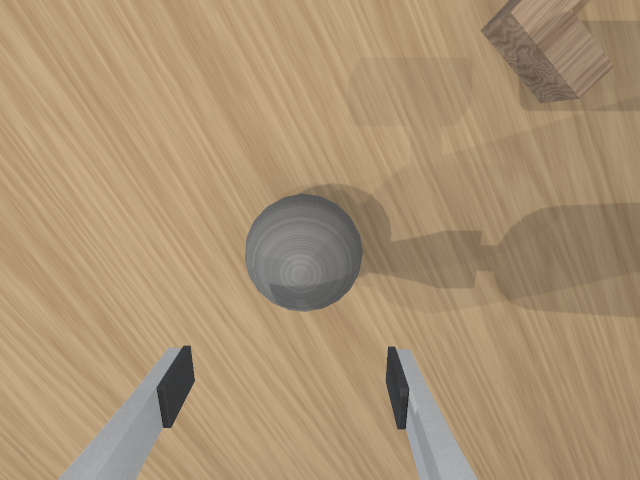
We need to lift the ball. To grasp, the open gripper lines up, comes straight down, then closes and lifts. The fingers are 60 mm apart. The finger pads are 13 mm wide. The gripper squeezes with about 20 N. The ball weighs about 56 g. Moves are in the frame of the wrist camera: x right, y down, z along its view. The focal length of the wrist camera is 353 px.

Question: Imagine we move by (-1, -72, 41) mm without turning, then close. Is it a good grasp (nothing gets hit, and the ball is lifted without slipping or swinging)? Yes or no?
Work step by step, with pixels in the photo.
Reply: Open fingertips: (226, 161) and (366, 161)
Their height above the table: 36 mm
Way in: clear.
Between the pads: nothing. They close 11 mm to the side of it.
Answer: No

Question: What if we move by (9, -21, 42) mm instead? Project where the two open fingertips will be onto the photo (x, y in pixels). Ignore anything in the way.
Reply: (249, 279) and (389, 279)

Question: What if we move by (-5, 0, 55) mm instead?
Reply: (224, 321) and (352, 322)

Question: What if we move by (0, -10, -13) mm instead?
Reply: (176, 344) and (395, 345)

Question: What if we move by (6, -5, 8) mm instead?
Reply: (218, 338) and (398, 339)

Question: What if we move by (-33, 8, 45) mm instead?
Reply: (156, 345) and (292, 346)

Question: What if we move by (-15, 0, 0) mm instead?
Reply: (144, 362) and (336, 363)

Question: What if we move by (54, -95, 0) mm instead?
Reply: (366, 58) and (559, 58)
